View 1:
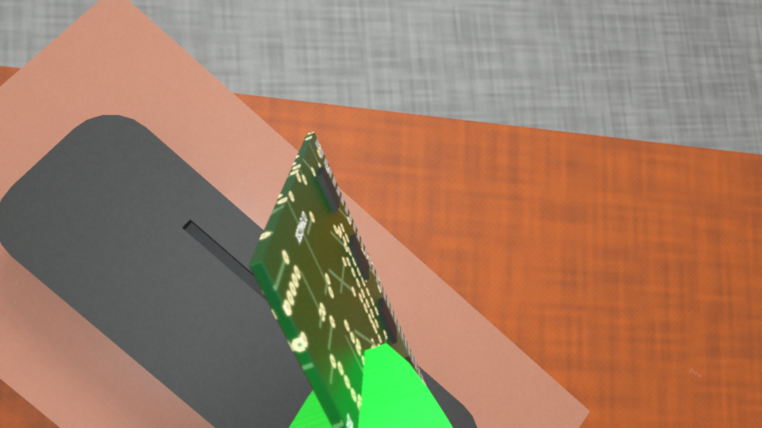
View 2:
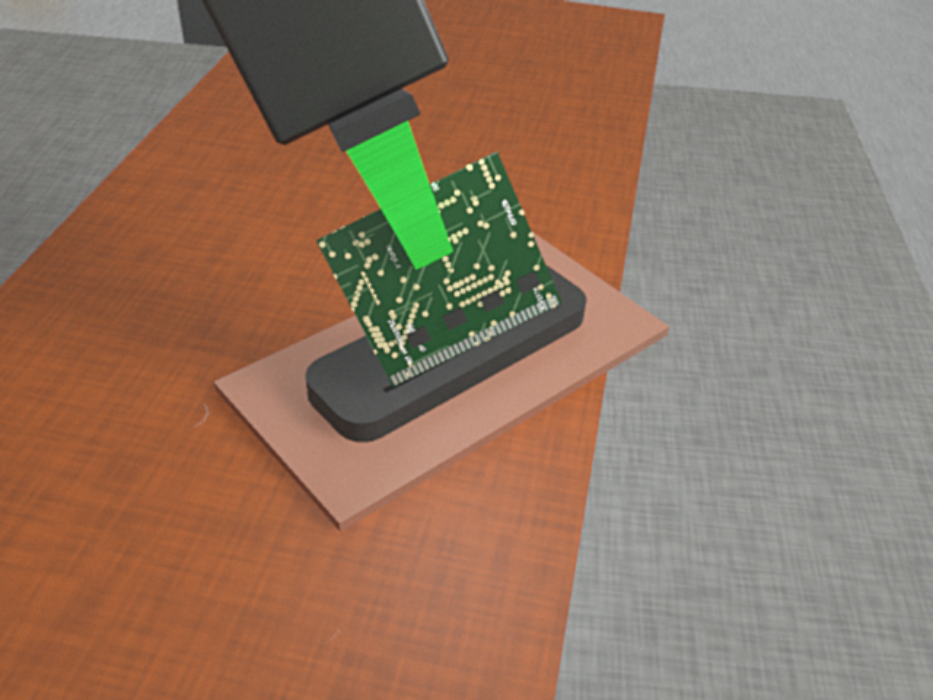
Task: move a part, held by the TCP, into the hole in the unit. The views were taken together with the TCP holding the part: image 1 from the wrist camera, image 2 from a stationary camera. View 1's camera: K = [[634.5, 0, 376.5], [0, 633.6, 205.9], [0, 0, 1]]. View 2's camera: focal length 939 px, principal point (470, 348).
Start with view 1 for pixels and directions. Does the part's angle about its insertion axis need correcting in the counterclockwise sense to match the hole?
Yes.
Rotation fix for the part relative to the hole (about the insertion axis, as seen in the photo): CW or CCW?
CCW
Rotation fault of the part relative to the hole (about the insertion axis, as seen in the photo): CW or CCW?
CW
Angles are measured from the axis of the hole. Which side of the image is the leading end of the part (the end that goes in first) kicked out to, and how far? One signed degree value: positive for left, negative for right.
-11°
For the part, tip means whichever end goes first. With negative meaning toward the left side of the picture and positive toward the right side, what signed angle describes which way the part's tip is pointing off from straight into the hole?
+11°
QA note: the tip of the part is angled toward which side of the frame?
Right
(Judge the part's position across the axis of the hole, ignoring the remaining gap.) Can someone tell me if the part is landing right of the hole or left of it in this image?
It's landing right of it.
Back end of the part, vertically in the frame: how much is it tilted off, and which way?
29°, down
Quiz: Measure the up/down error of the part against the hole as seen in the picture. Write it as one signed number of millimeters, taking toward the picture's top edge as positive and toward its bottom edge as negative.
+9 mm
